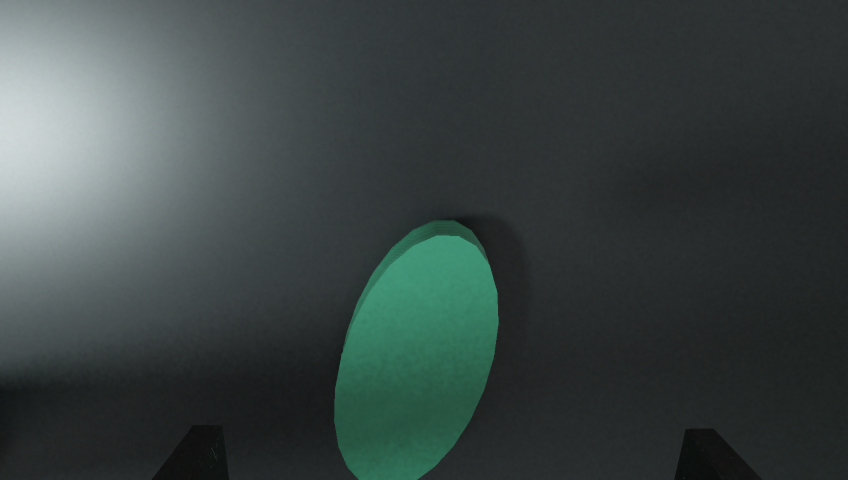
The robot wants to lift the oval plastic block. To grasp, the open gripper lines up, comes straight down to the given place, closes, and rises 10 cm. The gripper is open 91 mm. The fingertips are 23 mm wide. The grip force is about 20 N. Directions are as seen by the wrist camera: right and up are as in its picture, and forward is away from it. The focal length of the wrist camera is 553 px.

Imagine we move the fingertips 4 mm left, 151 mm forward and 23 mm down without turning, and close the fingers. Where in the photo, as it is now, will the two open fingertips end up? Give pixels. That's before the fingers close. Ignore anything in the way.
[331, 386] and [522, 388]

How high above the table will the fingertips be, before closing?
6 mm

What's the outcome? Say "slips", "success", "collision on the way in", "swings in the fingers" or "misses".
success
